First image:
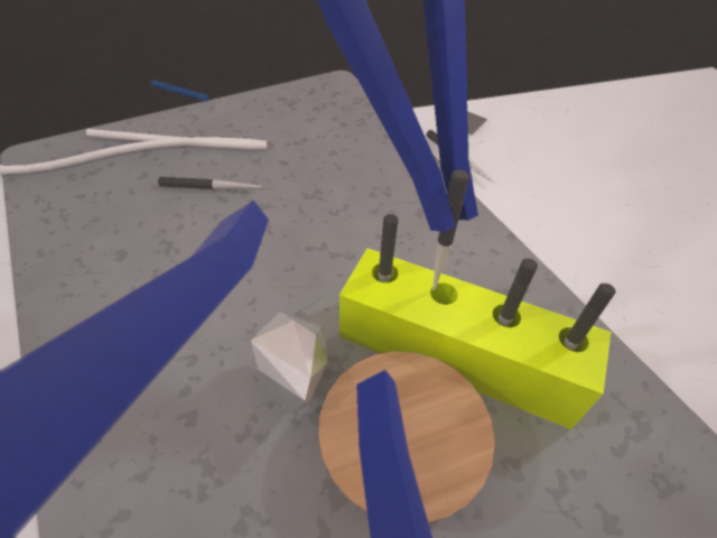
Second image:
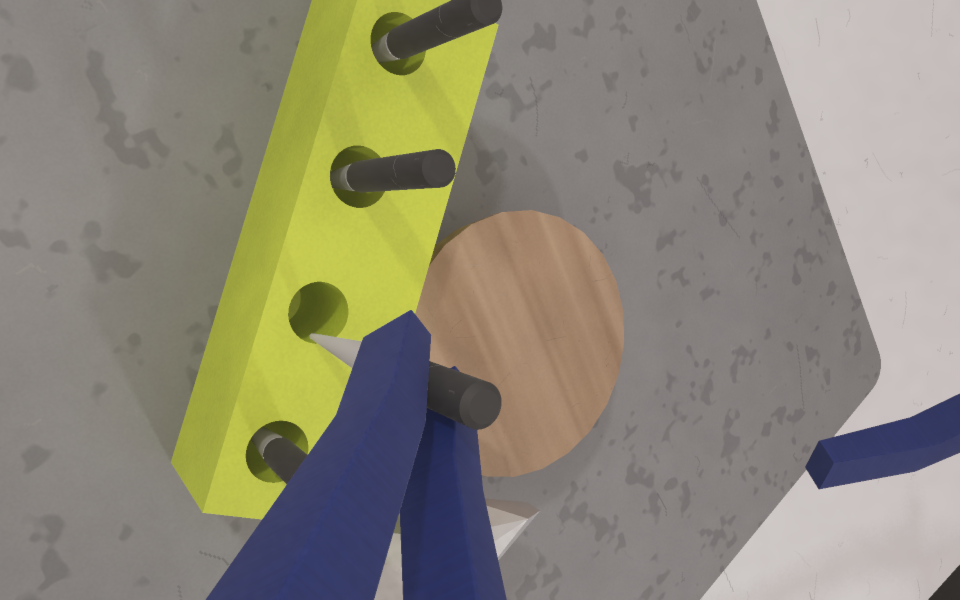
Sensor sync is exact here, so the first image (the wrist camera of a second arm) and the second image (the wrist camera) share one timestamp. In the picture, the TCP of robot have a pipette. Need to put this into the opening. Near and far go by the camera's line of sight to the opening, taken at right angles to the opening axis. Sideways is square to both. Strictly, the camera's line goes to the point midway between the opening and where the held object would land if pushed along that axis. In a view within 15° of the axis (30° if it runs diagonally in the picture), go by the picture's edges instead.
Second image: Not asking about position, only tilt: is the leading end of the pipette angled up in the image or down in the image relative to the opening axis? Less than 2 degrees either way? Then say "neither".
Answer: neither
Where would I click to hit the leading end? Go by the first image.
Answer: [433, 289]
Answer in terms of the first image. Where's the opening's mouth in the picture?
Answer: [443, 293]
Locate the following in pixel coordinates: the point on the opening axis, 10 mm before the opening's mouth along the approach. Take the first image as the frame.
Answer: [447, 280]
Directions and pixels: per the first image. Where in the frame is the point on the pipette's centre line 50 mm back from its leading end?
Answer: [451, 215]
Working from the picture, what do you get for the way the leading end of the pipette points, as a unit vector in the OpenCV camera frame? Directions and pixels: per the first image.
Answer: [-0.03, 0.65, 0.76]
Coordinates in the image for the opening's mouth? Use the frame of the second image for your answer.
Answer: [318, 312]
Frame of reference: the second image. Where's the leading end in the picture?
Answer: [312, 336]
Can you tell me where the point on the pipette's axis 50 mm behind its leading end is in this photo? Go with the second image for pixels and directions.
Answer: [413, 377]
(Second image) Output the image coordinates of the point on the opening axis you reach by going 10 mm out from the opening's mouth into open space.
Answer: [335, 318]
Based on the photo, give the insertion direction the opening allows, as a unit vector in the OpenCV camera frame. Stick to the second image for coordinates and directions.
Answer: [-0.52, -0.10, 0.85]
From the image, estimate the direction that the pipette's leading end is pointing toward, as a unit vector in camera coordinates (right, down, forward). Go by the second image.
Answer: [-0.52, -0.10, 0.85]
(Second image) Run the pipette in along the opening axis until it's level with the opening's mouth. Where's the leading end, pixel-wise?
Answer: [311, 335]
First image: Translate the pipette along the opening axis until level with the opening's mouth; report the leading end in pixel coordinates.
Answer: [433, 289]
